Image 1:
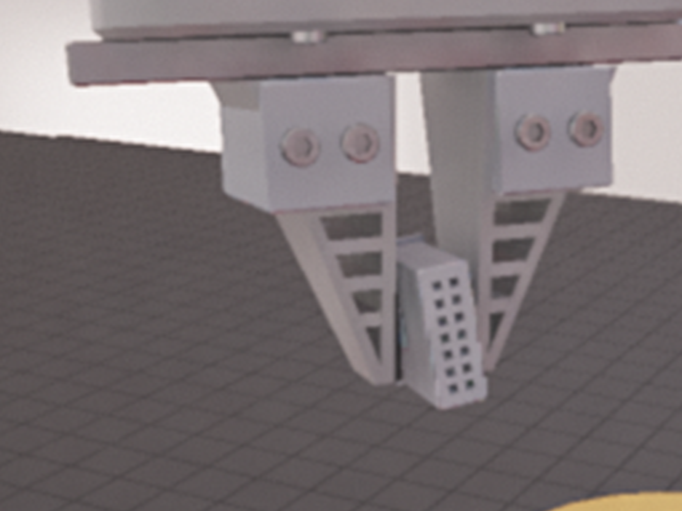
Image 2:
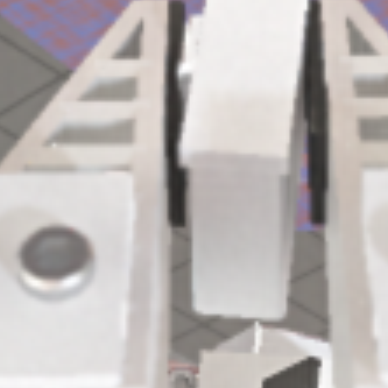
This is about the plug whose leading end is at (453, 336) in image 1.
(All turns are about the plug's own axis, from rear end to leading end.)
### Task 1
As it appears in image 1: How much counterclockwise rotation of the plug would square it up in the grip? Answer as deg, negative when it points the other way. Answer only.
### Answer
-7.0
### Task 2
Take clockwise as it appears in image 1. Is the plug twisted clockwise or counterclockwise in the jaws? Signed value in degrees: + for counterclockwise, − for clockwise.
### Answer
+7.0
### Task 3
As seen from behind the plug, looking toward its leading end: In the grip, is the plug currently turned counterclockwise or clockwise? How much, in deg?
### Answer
clockwise, 7.0°
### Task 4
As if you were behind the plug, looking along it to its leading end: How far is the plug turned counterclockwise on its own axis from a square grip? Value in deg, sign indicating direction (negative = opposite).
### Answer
-7.0
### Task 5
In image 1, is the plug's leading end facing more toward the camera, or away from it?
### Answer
toward
